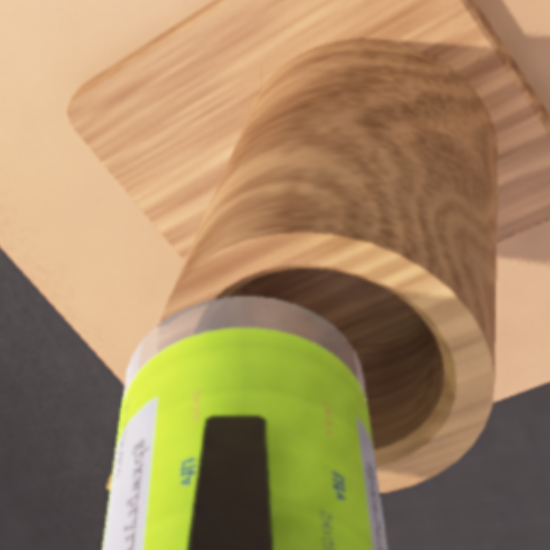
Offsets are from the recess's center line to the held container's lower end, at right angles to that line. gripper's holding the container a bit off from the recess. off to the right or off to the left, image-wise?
to the left
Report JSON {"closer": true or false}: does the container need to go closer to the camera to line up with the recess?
{"closer": true}
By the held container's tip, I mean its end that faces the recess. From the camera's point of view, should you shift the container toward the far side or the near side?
The near side
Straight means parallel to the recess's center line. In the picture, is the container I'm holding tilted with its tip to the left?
Yes
